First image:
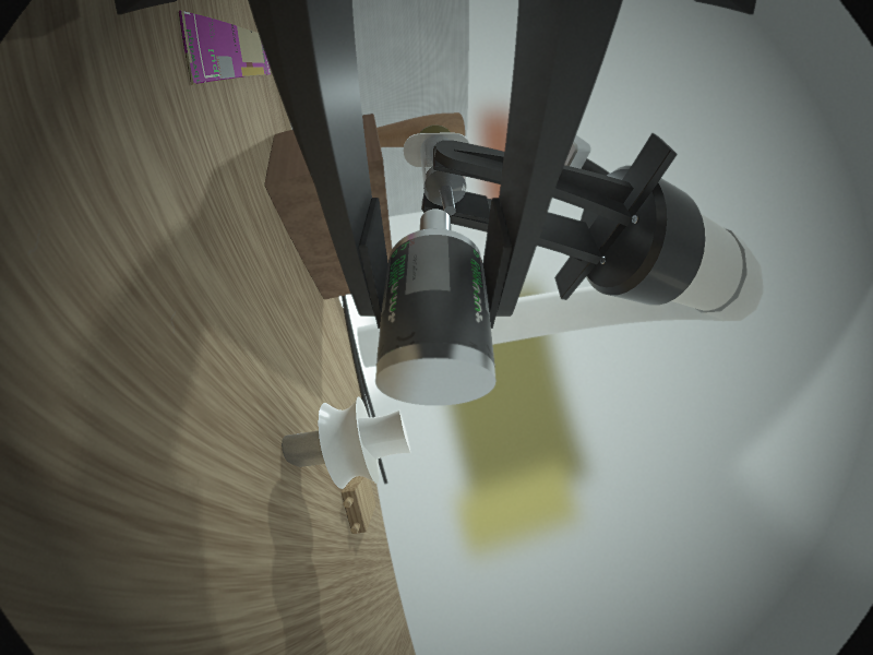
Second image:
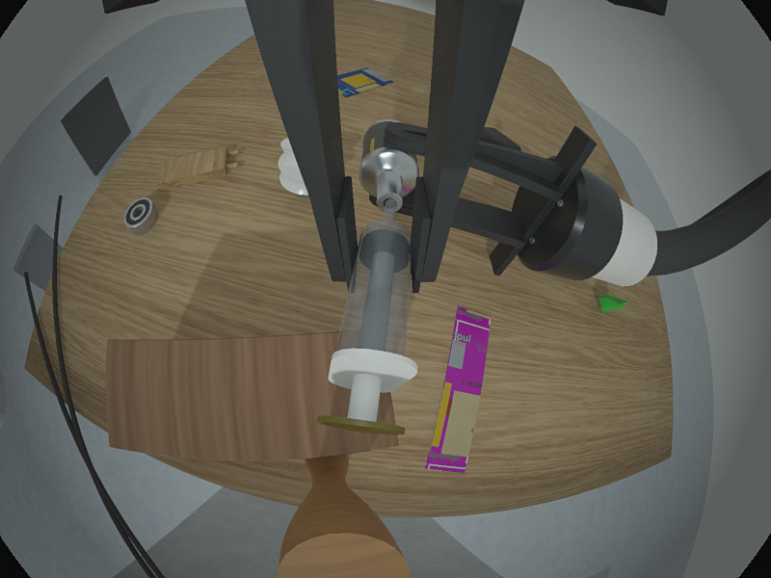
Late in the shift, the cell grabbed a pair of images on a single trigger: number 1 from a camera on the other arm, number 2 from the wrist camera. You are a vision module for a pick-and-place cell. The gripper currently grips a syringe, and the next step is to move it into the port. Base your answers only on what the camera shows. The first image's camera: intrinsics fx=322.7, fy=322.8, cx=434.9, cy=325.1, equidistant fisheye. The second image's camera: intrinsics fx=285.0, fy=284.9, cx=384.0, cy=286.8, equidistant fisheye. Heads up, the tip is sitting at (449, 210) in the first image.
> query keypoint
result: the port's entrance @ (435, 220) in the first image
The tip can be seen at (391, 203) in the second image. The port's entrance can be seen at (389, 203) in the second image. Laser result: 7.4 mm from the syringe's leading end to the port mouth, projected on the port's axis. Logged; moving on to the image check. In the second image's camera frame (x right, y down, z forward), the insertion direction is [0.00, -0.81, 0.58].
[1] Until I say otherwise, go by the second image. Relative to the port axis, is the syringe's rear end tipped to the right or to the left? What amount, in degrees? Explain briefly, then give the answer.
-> Tip at (391, 203)
50 mm back along its center line: (377, 304)
If it were straight, that would be at (394, 301)
The difference has a component of 17.0 px to the left
At about 3.15 px/mm, that's 17.0 / 3.15 = 5.4 mm
Its rear end leans asin(5.4 / 50) = 6° that way, so its tip points to the right
So: Left, 6°
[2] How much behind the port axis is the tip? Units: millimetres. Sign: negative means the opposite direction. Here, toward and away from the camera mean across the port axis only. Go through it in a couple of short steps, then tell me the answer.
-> The second image: tip at (391, 203), port at (389, 203)
The first image: tip at (449, 210), port at (435, 220)
Let g be the gap along the axis, d the offset away from the second image's camera, and s the offset to the right in the second image
s ≈ 1.0 mm
In the second image it looks -0.2 mm out along the axis: 0.61 g + 0.79 d = -0.2
In the first image it looks 6.0 mm across the axis (right is positive): -0.97 d + 0.26 s = 6.0
Solving: g = 7.3 mm, d = -5.9 mm
So: -5.9
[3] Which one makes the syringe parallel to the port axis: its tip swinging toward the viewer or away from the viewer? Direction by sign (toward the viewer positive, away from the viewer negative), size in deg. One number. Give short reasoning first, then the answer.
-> Tip at (391, 203)
50 mm back along its center line: (377, 304)
If it were straight, that would be at (394, 301)
The difference has a component of 3.5 px away from the viewer
At about 1.7 px/mm, that's 3.5 / 1.7 = 2.1 mm
Its rear end leans asin(2.1 / 50) = 2° that way, so its tip points toward the viewer
So: -2
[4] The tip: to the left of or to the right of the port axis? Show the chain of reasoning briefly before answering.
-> Tip at (391, 203), port at (389, 203)
Gap along the axis ≈ 7.4 mm
Pushed straight in, it lands at (391, 193)
Its miss has a component of 2.2 px to the right
Scale that way ≈ 2.2 px/mm
Offset = 2.2 / 2.2 = 1.0 mm
So: Right
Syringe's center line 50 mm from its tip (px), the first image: (440, 164)
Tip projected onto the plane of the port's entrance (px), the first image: (450, 221)
